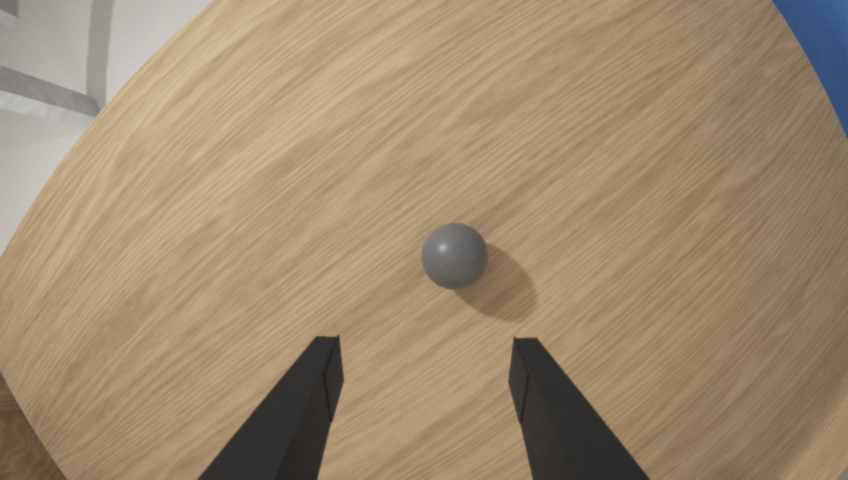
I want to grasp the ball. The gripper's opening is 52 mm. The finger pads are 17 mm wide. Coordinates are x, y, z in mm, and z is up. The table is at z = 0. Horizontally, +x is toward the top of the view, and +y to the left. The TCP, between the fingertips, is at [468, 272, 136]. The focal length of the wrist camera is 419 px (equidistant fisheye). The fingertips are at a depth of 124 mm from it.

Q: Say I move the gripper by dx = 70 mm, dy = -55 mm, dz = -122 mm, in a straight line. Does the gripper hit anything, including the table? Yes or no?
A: No
